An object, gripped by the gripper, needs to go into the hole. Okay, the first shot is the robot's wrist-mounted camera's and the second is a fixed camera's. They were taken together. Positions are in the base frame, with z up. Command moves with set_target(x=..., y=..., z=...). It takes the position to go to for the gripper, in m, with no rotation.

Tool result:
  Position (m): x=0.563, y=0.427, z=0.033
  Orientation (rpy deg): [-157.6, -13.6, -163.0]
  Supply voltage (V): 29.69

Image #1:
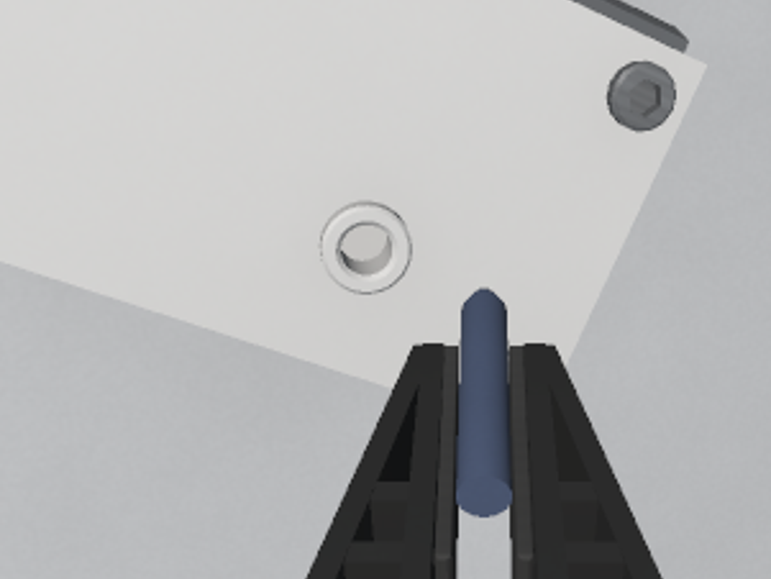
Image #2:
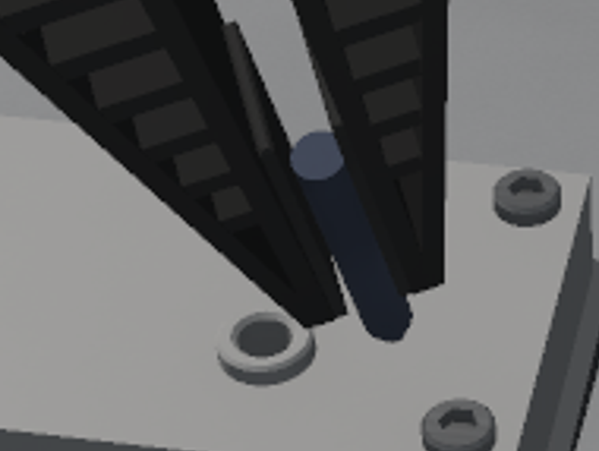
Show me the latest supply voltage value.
29.69 V
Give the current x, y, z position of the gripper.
x=0.563, y=0.427, z=0.033
